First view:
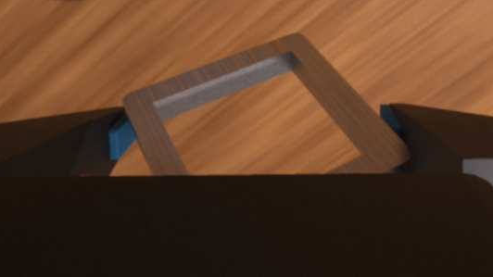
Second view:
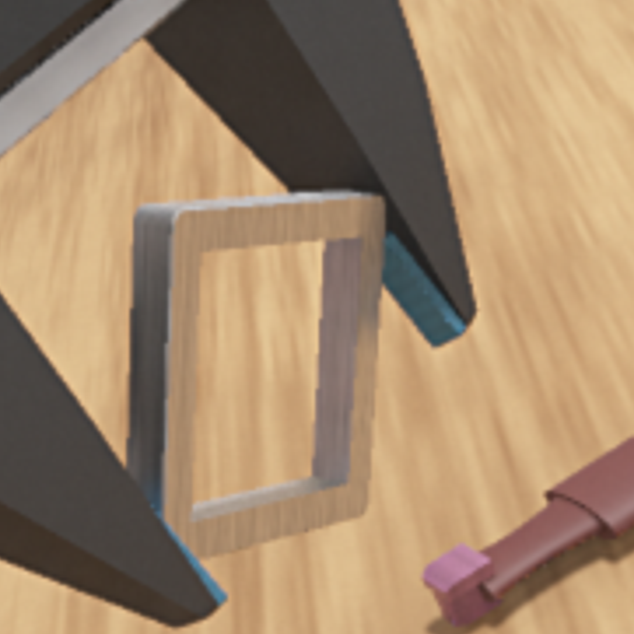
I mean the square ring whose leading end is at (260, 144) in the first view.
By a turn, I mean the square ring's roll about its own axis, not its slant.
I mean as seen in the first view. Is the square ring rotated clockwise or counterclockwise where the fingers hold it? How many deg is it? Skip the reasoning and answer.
30° counterclockwise
